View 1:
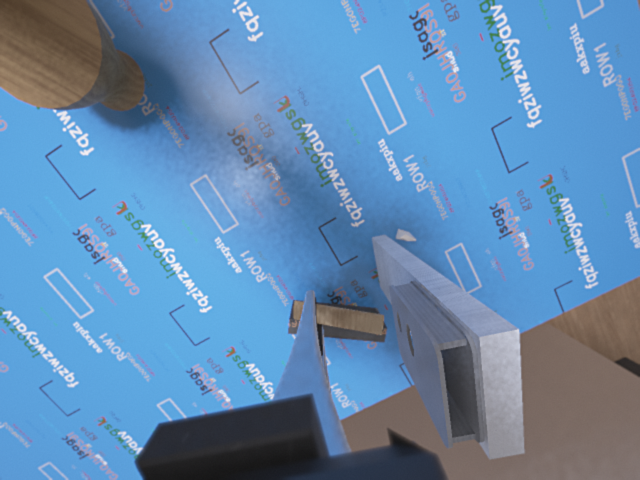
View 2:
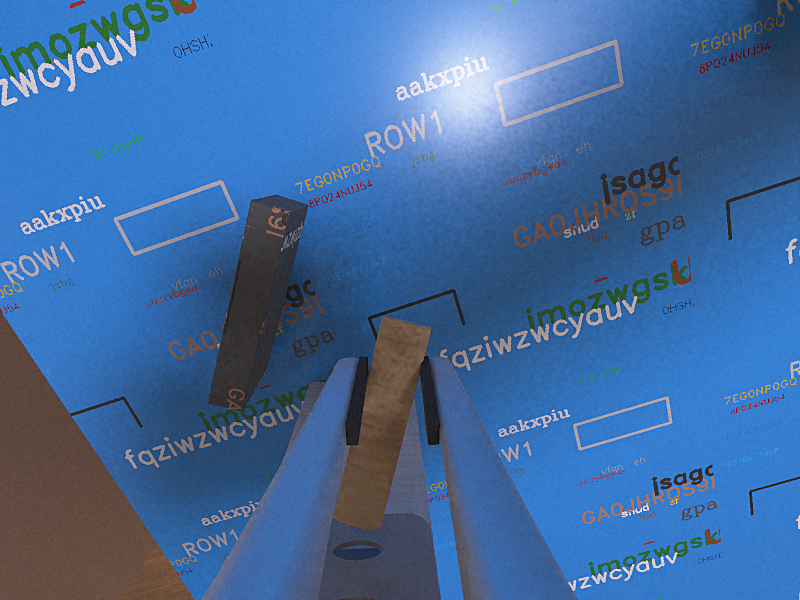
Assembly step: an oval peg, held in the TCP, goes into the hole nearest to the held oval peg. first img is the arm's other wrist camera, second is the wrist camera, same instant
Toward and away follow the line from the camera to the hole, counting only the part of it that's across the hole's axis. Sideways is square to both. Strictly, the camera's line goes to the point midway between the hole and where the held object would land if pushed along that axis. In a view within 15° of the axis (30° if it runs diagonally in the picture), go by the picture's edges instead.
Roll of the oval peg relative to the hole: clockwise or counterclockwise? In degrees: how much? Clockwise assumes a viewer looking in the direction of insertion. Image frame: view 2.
2° clockwise
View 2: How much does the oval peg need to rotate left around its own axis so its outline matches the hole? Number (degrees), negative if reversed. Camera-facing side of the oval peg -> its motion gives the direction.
-2
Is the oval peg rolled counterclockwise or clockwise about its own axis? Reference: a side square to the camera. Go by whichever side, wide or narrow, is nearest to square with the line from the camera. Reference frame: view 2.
Counterclockwise
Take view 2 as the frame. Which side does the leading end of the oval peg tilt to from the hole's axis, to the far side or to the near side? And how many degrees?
13° to the near side
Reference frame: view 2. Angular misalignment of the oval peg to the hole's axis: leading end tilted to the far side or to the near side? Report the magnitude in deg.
13° to the near side
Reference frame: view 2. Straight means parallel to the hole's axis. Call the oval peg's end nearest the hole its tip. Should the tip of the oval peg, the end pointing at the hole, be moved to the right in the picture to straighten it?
Yes
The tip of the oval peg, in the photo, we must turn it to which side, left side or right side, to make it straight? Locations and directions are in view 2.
right
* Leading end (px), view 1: (382, 325)
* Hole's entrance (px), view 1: (399, 322)
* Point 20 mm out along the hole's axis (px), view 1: (366, 328)
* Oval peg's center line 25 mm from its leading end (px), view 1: (342, 318)
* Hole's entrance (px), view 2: (357, 550)
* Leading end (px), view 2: (356, 521)
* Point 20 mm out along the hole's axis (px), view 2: (354, 492)
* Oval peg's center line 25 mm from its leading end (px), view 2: (378, 434)
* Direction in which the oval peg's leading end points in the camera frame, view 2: [-0.24, 0.97, 0.04]
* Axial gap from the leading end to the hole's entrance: 0.010 m
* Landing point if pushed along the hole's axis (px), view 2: (358, 549)
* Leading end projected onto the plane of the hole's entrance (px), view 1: (399, 321)
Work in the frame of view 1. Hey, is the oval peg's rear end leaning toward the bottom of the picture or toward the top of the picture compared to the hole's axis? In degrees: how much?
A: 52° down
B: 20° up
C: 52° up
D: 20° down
B
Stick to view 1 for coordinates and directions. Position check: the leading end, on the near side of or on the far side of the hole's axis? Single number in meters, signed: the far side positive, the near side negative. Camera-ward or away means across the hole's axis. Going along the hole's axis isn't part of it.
0.000
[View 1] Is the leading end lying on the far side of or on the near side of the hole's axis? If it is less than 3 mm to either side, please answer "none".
none
